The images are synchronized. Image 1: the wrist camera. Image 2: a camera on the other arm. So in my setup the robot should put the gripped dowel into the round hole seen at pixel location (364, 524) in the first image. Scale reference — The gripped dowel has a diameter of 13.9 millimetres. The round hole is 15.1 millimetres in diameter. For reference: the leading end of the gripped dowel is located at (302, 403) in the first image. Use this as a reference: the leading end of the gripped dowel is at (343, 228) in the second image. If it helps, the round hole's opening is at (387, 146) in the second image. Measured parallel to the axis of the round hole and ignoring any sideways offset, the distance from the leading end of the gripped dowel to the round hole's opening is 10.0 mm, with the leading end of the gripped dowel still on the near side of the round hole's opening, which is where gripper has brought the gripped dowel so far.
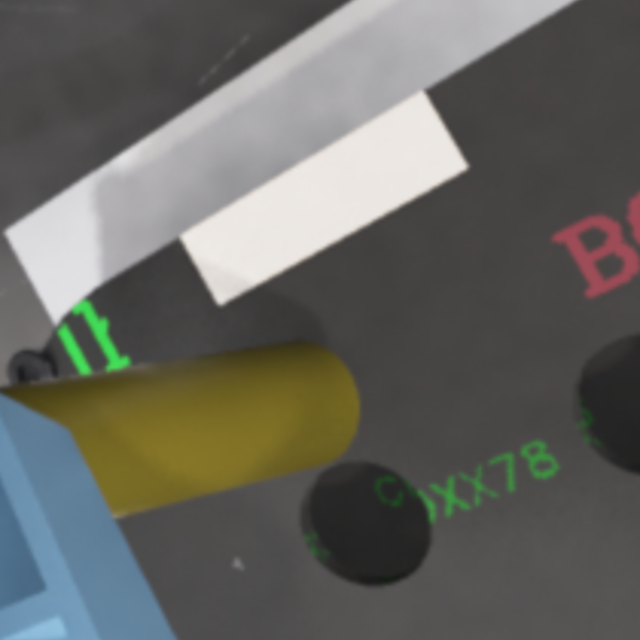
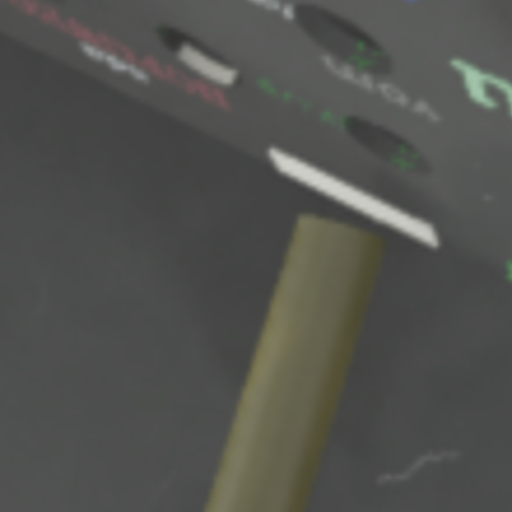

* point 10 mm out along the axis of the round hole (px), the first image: (336, 551)
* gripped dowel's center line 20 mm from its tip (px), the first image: (184, 427)
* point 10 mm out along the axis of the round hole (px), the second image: (351, 203)
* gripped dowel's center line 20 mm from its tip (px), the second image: (304, 355)
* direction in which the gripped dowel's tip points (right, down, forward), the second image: [0.27, -0.94, 0.21]
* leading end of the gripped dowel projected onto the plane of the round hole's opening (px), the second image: (377, 175)
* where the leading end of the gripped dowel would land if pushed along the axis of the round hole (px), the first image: (332, 383)
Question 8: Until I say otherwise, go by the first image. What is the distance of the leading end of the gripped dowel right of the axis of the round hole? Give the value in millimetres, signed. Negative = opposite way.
-5
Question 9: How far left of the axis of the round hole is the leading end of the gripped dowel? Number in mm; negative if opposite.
+5
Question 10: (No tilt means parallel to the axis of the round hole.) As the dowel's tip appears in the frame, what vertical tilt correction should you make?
Tip tilted up
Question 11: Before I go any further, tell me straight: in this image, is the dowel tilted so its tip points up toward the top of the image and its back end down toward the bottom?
No
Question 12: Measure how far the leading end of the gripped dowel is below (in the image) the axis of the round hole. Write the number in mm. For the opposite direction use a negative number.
-16
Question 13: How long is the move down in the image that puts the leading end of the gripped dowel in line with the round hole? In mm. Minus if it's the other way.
+16
